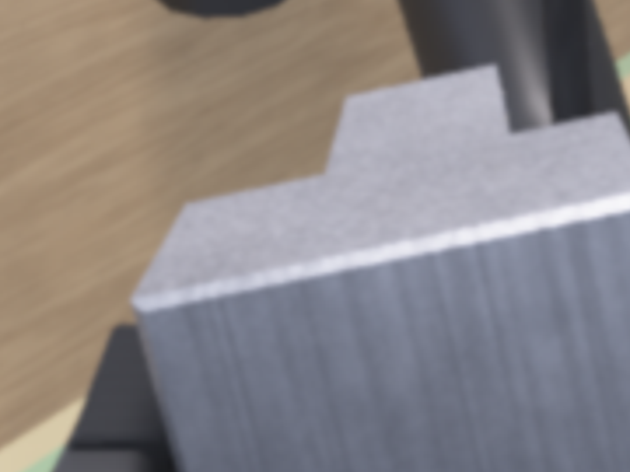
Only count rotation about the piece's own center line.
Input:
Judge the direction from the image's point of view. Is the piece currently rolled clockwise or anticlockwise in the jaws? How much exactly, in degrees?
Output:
11° anticlockwise
